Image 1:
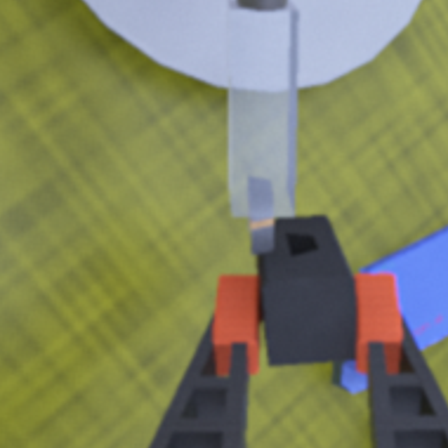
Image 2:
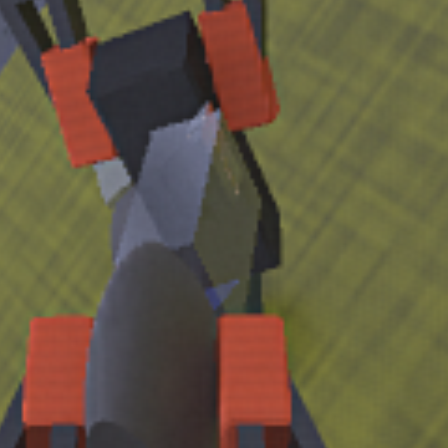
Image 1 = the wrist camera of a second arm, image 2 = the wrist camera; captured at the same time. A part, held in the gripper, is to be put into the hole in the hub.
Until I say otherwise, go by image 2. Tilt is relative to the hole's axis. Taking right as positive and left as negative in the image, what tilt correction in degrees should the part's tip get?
-5°

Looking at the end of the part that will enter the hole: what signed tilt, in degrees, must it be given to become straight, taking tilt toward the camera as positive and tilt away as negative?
2°

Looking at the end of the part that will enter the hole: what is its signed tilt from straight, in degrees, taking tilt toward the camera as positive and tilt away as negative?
-2°

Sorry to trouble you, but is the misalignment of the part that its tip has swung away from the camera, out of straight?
Yes

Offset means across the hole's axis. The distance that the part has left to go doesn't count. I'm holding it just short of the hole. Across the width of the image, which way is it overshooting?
To the right.

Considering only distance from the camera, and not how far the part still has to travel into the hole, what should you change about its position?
Move it farther from the camera
